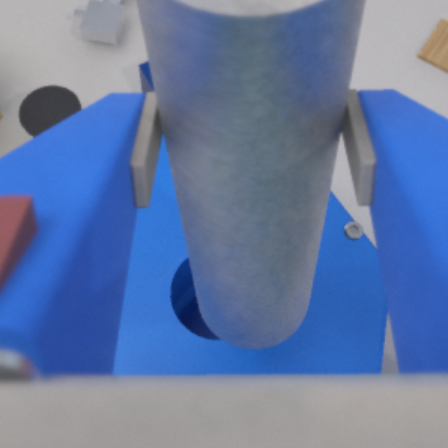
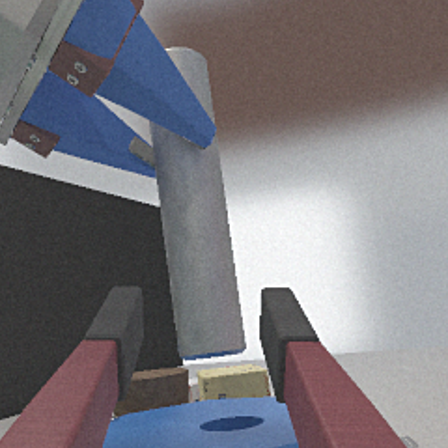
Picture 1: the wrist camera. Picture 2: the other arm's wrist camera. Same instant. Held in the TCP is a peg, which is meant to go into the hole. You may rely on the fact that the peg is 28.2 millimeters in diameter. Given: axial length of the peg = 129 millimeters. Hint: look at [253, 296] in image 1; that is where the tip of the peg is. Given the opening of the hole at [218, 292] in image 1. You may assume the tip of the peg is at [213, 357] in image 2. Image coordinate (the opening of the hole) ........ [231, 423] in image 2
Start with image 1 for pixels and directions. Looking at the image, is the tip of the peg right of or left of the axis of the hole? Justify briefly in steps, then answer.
Tip at [253, 296], hole at [218, 292]
Gap along the axis ≈ 30.7 mm
Pushed straight in, it lands at [247, 328]
Its miss has a component of 32.8 px right
Scale that way ≈ 3.43 px/mm
Offset = 32.8 / 3.43 = 9.6 mm
Answer: right
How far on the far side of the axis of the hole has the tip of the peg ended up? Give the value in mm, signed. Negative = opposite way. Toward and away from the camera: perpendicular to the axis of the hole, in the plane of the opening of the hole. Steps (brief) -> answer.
Image 1: tip at [253, 296], hole at [218, 292]
Image 2: tip at [213, 357], hole at [231, 423]
Let g be the gap along the axis, d the offset away from image 1's camera, and s the offset to the right in image 1
s ≈ 9.6 mm
In image 1 it looks -0.5 mm out along the axis: 0.31 g + 0.95 d - 0.06 s = -0.5
In image 2 it looks 27.4 mm out along the axis: 0.98 g + 0.09 d - 0.18 s = 27.4
Solving: g = 30.6 mm, d = -9.9 mm
Answer: -9.9
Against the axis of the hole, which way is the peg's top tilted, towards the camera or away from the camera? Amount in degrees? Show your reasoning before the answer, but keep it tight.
Tip at [253, 296]
50 mm back along its center line: [252, 212]
If it were straight, that would be at [268, 217]
The difference has a component of 3.4 px away from the camera
At about 4.68 px/mm, that's 3.4 / 4.68 = 0.7 mm
Its top leans asin(0.7 / 50) = 1° that way, so its tip points towards the camera
Answer: away, 1°
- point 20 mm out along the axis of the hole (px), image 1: [219, 269]
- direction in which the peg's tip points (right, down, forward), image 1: [0.03, 0.49, 0.87]
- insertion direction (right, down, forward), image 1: [-0.03, 0.47, 0.88]
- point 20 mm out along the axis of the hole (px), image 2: [226, 377]
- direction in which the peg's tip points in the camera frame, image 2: [0.13, 0.99, -0.10]
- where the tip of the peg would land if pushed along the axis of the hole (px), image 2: [222, 431]
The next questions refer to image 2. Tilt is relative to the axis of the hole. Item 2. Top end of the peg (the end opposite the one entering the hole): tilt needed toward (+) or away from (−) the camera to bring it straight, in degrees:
4°
